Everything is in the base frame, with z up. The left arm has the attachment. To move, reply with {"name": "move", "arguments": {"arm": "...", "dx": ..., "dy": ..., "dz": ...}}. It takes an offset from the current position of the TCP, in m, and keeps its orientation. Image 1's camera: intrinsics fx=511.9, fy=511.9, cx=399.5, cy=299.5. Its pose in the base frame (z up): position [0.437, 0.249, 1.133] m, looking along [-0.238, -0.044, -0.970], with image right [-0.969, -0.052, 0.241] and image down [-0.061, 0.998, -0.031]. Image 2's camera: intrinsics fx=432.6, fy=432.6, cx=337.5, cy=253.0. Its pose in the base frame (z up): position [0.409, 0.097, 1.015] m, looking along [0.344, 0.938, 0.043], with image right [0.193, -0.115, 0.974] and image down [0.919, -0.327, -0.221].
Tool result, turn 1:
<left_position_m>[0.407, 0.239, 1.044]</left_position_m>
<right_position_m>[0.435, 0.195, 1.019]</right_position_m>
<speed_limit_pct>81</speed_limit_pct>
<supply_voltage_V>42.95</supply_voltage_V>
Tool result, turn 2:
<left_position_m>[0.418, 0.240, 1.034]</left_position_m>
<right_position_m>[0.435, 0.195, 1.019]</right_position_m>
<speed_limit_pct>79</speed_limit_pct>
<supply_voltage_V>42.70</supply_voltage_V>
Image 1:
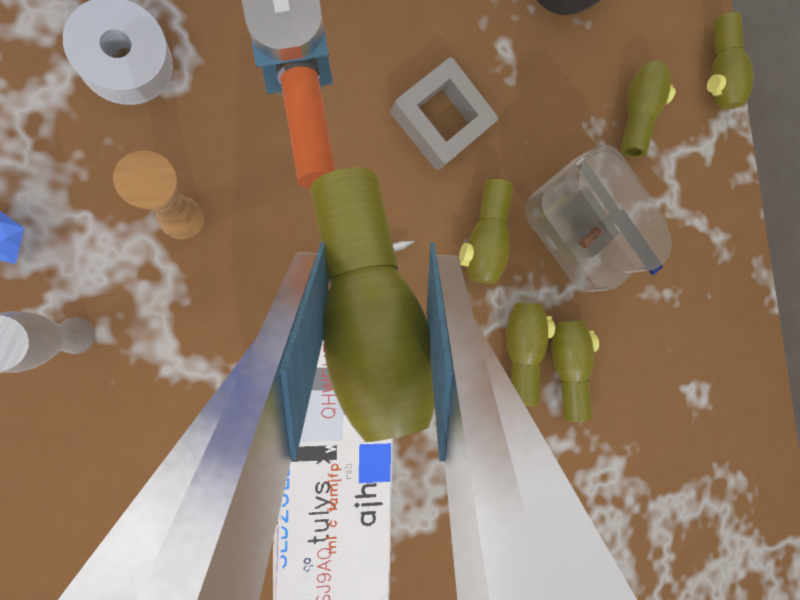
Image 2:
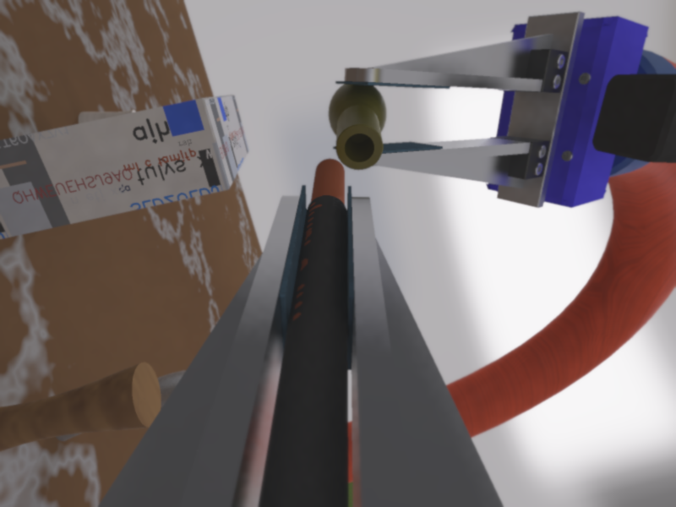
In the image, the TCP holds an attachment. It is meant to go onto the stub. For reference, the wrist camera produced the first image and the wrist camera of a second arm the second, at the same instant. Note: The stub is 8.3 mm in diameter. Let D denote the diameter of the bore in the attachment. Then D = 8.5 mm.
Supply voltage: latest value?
42.70 V
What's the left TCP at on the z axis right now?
1.034
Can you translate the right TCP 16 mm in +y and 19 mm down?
{"name": "move", "arguments": {"arm": "right", "dx": 0.000, "dy": 0.016, "dz": -0.019}}
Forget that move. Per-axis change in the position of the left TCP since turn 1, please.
[0.011, 0.001, -0.010]
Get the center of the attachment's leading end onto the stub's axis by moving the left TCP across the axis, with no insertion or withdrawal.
{"name": "move", "arguments": {"arm": "left", "dx": 0.004, "dy": 0.002, "dz": -0.009}}
